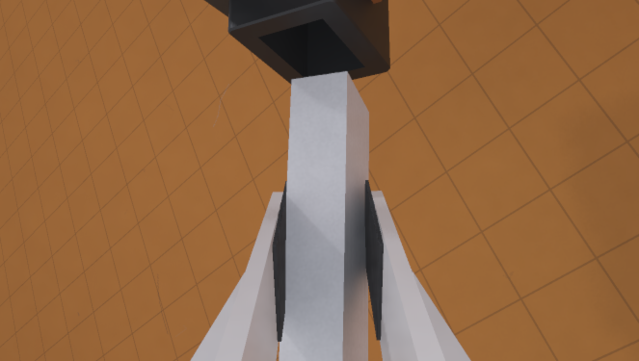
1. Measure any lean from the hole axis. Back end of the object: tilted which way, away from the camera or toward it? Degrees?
Toward the camera, 3°
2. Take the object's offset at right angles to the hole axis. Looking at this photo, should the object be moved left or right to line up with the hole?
It should be moved left.
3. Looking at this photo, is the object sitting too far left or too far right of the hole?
It's sitting too far right.
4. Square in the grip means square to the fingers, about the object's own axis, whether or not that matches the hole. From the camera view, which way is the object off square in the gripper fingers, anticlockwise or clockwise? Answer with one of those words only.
anticlockwise
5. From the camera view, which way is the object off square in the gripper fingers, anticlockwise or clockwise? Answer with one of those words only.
anticlockwise
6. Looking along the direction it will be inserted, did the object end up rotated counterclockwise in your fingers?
Yes
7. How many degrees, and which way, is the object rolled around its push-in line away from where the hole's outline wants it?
8° clockwise.
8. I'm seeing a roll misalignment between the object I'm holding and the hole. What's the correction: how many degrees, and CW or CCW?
8° CCW
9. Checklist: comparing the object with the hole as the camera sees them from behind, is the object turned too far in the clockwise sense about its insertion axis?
Yes
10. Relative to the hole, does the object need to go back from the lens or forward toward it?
Forward toward the lens, 5 mm.
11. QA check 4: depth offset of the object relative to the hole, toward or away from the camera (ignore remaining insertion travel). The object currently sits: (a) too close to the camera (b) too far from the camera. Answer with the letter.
b
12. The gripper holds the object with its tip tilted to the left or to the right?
The tip is tilted to the right.
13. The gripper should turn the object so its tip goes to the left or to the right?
So the tip goes to the left.
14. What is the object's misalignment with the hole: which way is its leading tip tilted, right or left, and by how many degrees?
Right, 2 degrees
